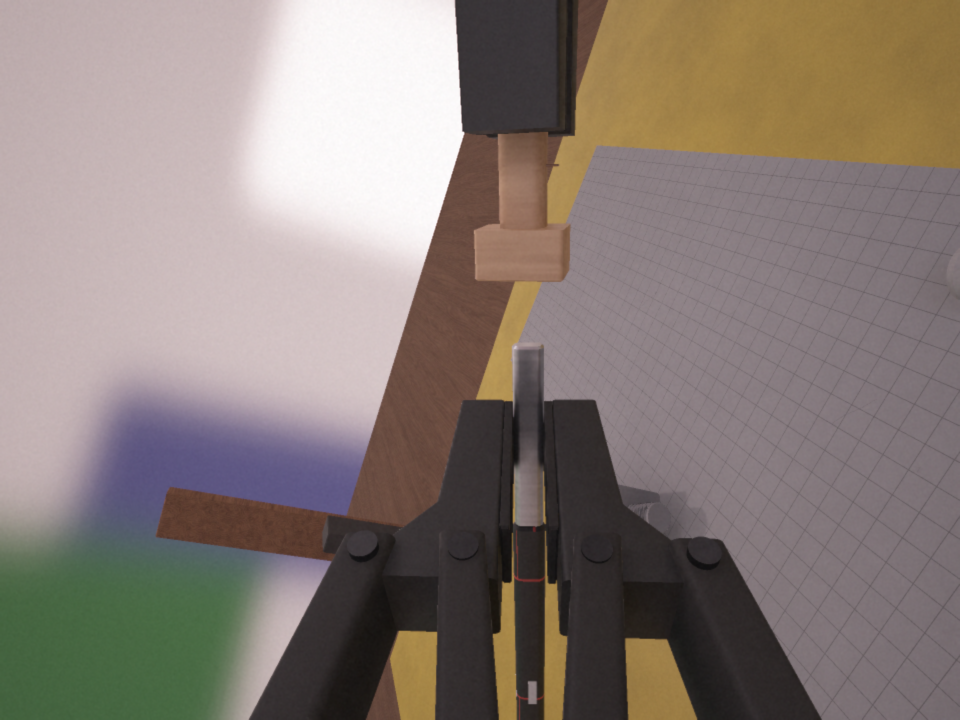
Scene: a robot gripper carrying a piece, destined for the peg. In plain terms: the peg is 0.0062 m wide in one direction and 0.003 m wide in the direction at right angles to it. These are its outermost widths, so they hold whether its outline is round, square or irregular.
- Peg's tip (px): (528, 344)
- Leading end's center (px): (524, 275)
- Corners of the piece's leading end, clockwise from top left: (474, 281), (490, 269), (570, 270), (562, 282)
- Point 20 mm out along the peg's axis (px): (527, 240)
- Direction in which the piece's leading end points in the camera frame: [0.03, 0.95, 0.31]
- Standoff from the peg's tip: 12.1 mm
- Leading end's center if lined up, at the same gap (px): (527, 283)
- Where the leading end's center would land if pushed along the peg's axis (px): (524, 334)

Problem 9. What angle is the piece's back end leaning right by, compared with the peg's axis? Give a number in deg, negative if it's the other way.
0.1

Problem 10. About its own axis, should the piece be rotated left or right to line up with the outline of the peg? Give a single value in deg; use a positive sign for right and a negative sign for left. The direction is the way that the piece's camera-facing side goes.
9.5

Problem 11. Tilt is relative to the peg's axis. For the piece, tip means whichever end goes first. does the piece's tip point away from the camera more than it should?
no

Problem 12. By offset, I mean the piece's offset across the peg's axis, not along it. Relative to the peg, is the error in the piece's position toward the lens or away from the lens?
Away from the lens

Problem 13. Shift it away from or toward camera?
Toward
